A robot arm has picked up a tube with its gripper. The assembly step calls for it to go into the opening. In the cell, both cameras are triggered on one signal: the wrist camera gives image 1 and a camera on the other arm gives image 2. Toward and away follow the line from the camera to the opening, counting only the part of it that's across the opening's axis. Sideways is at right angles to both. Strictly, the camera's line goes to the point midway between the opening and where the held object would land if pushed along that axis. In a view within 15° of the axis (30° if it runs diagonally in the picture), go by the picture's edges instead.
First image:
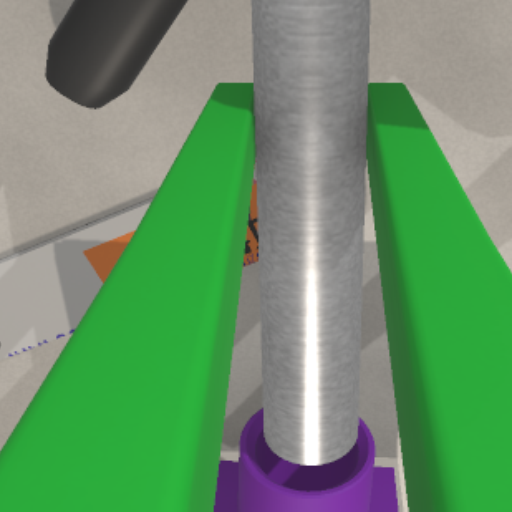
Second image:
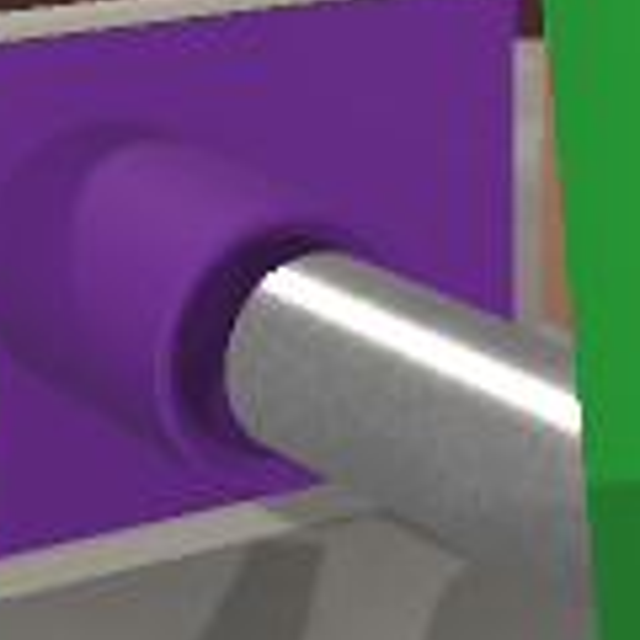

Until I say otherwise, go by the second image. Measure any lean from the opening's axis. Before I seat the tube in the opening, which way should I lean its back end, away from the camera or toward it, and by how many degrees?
Toward the camera, by 2 degrees.
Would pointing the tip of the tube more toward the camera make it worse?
Yes
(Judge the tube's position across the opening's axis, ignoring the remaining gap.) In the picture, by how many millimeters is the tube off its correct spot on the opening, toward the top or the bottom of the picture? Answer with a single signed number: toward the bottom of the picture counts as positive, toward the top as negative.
-0.9 mm
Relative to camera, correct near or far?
Far
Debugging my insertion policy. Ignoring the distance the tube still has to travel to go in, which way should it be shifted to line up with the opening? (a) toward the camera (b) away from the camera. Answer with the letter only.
b
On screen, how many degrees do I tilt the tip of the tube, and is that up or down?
2°, up
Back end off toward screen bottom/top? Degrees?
Toward screen top, 2°
